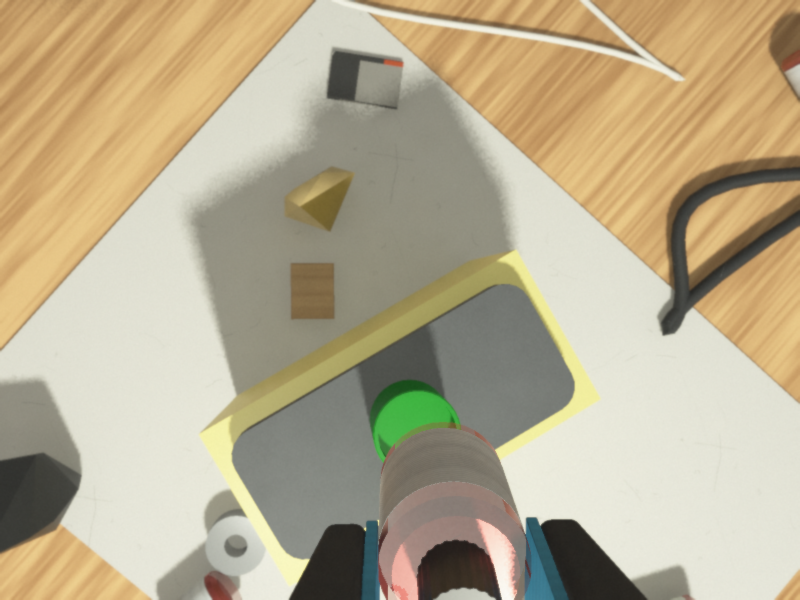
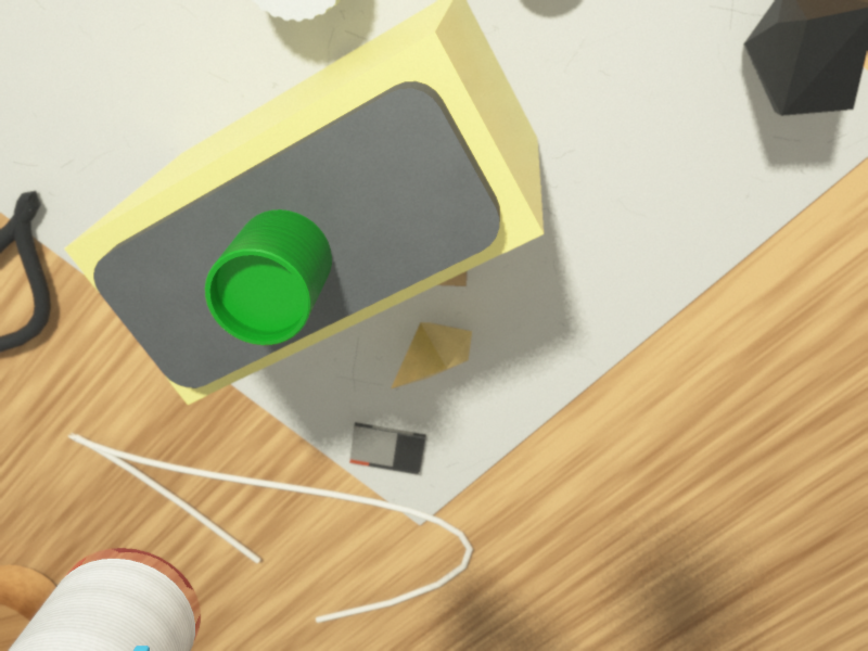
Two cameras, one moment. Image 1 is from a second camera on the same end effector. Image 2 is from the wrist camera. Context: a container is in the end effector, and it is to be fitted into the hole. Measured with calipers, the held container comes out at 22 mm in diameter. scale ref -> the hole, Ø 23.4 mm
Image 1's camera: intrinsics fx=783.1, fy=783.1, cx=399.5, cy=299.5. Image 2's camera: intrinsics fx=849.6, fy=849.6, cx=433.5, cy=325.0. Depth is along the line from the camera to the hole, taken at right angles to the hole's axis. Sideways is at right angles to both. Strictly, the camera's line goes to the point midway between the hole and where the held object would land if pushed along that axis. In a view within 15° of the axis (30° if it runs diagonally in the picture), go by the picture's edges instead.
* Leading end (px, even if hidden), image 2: (134, 602)
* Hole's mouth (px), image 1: (417, 434)
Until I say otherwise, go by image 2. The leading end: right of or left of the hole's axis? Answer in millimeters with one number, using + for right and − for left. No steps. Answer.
9
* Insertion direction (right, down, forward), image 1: [-0.08, -0.01, 1.00]
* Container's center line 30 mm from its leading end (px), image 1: (454, 562)
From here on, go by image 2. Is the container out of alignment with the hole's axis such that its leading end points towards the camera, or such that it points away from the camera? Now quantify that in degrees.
Away, 11.3°
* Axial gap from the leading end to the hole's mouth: 90 mm
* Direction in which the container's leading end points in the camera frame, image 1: [-0.01, -0.20, 0.98]
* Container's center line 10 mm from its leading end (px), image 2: (109, 644)
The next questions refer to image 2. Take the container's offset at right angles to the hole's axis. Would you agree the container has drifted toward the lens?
No
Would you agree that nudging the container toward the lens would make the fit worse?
No
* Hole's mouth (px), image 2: (257, 299)
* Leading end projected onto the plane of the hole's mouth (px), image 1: (401, 404)
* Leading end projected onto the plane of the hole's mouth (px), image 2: (278, 332)
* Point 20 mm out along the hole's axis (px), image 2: (232, 338)
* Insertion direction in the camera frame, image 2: [0.09, -0.46, 0.88]
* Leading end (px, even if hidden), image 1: (441, 475)
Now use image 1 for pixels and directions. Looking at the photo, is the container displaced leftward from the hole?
Yes
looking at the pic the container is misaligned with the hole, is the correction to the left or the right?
to the right
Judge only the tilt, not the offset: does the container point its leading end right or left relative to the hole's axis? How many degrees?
Right, 3.8°
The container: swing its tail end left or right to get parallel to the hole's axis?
Right
